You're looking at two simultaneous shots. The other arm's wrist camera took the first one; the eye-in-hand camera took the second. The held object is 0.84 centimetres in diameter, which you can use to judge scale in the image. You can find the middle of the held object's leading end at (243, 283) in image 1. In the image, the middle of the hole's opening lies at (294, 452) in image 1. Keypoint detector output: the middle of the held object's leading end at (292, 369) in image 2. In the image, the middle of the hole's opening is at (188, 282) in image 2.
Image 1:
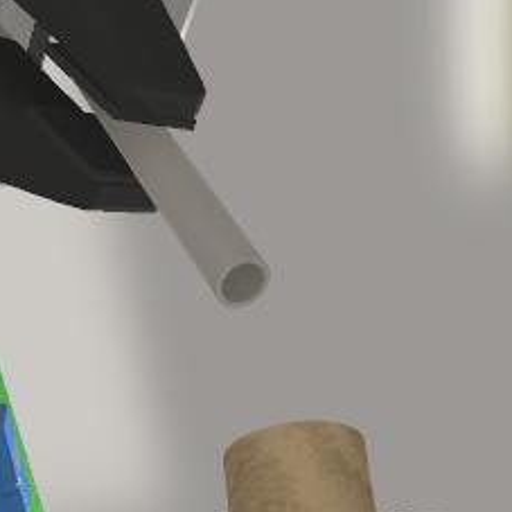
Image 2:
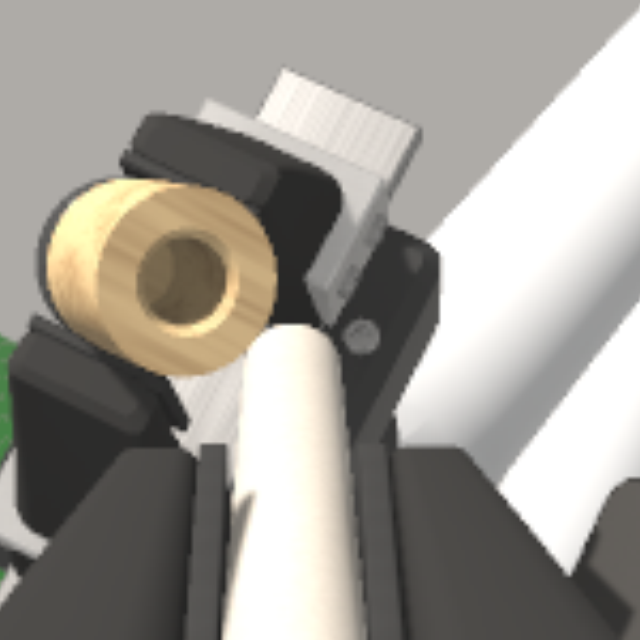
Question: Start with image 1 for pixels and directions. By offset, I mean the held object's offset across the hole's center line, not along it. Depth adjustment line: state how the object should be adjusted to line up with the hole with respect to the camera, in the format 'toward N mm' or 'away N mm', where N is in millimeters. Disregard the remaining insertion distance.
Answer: away 3.5 mm

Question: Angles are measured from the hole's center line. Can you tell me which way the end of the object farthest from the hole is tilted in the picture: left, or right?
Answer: Left

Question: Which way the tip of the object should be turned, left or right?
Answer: It should be turned to the left.

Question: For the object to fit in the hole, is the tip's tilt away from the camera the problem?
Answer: No

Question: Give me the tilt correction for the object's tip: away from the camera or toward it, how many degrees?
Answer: Away from the camera, 14°

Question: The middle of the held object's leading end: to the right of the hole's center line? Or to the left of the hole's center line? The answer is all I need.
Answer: Left

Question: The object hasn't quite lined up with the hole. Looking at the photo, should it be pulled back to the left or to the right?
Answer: It should be pulled back to the right.
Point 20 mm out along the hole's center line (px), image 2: (263, 304)
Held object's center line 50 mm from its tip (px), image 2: (294, 627)
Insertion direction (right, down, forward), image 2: [-0.38, -0.18, 0.91]
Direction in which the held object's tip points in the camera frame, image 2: [0.02, -0.34, 0.94]
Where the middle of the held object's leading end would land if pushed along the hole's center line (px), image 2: (194, 334)
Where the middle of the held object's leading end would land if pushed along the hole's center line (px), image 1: (263, 445)

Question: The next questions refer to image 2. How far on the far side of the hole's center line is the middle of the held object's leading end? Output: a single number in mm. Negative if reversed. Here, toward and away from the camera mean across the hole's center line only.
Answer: +2.4

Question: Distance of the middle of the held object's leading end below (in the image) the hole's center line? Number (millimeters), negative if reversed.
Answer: +4.7

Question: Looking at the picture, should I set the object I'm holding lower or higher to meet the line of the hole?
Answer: higher
